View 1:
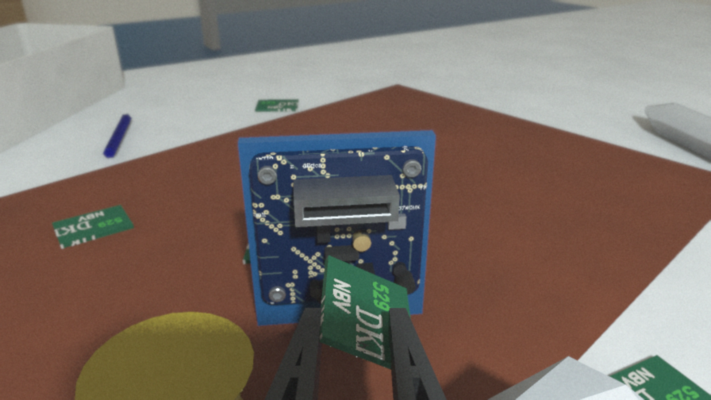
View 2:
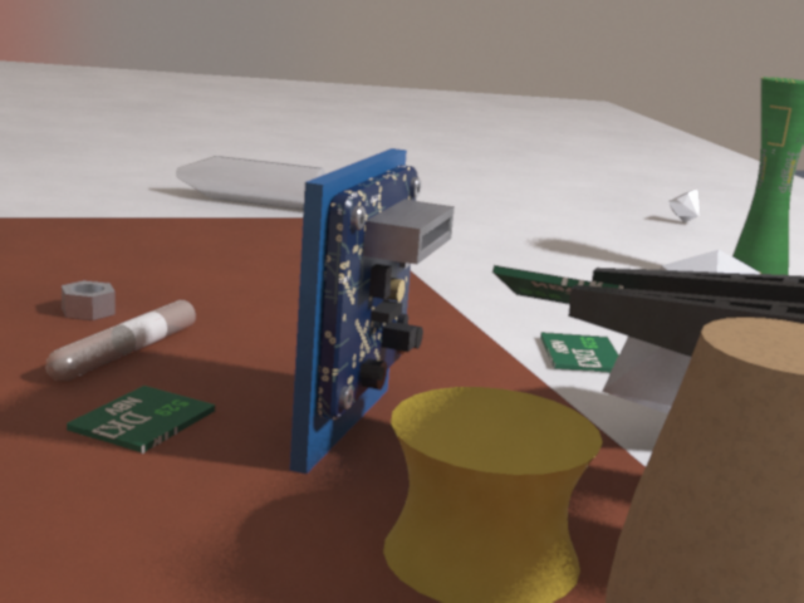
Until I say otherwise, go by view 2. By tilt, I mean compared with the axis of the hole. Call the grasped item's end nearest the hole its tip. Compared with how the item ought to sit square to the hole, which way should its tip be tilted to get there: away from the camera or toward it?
Toward it
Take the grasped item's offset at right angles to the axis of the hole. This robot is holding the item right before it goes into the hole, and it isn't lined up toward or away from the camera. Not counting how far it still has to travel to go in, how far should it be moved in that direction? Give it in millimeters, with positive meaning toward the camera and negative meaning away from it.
+6 mm
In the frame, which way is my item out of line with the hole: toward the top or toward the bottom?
bottom
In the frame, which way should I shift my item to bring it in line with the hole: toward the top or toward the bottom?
top
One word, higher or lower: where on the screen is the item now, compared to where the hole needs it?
lower
